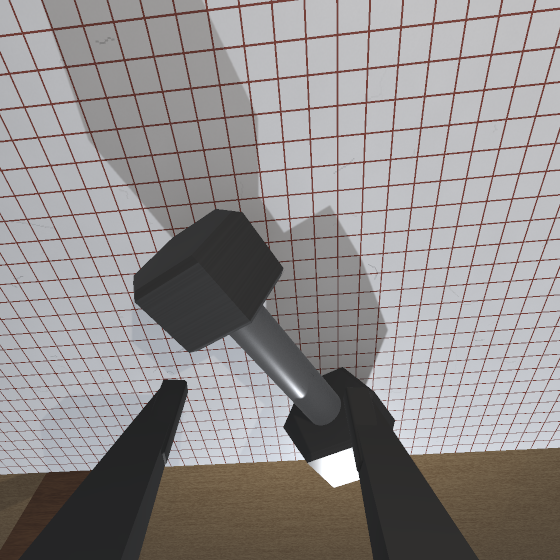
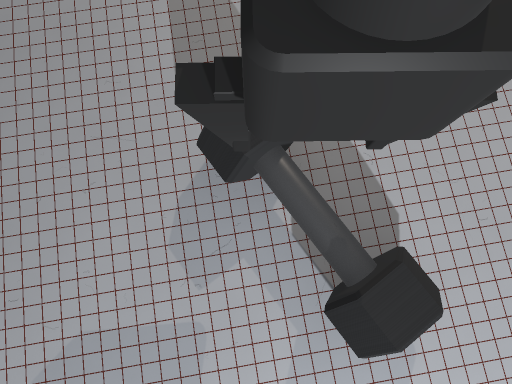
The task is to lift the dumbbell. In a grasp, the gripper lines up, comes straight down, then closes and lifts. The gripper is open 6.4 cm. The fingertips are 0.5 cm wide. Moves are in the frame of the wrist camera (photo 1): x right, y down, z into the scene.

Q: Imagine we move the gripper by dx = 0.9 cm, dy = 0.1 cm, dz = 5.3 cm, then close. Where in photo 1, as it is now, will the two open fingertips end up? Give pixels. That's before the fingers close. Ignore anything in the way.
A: (230, 357) and (341, 362)

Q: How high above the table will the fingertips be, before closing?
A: 3.3 cm

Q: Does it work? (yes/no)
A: no
